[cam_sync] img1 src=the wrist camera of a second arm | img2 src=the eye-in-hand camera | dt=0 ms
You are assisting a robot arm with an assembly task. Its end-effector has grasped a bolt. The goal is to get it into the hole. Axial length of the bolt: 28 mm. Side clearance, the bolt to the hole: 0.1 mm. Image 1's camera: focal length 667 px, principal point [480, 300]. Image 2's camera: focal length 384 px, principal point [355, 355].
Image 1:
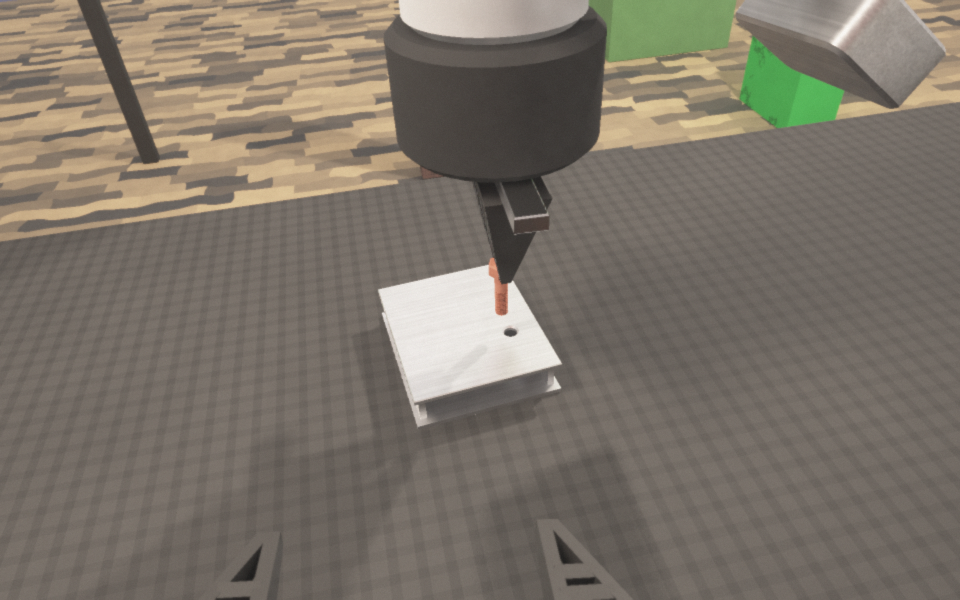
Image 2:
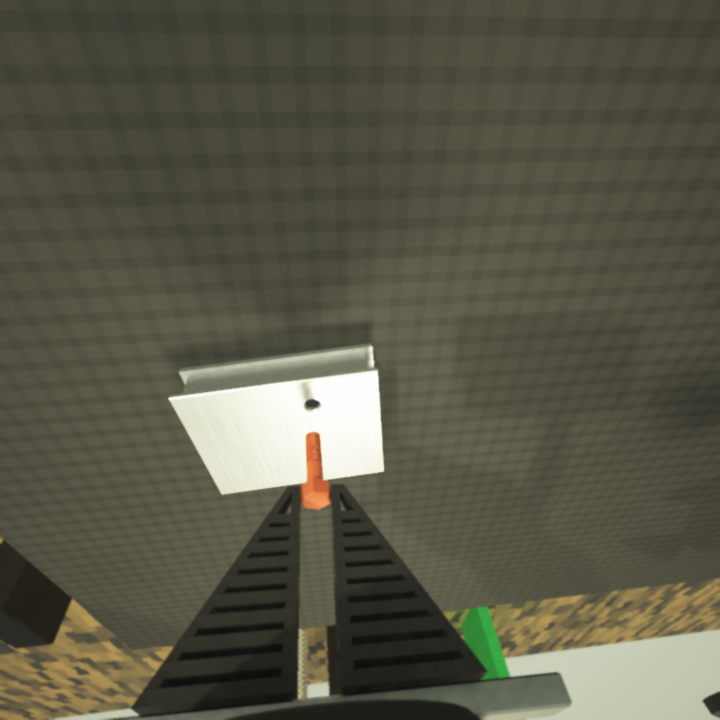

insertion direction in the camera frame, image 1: [0.04, 0.77, 0.64]
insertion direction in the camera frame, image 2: [-0.11, -0.62, 0.78]

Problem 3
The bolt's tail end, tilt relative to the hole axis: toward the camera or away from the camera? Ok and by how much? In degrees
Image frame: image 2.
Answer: 0°

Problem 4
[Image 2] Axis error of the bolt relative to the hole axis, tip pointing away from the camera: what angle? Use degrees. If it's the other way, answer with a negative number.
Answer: 0
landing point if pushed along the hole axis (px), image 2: [312, 412]
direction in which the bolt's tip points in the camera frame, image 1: [0.04, 0.76, 0.65]

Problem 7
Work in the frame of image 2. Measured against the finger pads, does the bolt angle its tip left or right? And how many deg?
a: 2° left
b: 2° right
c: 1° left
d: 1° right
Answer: a
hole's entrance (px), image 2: [312, 406]
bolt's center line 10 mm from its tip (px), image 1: [501, 294]

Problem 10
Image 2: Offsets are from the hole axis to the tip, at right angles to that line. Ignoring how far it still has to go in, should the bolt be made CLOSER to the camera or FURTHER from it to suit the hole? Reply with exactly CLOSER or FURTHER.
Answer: CLOSER
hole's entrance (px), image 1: [510, 331]
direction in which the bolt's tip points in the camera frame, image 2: [-0.13, -0.62, 0.78]
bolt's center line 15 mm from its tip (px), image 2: [314, 469]
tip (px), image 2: [312, 435]
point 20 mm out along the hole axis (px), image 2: [313, 446]
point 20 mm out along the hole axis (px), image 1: [509, 297]
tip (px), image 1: [501, 311]
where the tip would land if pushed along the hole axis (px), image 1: [502, 332]

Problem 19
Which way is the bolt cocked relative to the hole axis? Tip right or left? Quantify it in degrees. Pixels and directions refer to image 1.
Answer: 0°
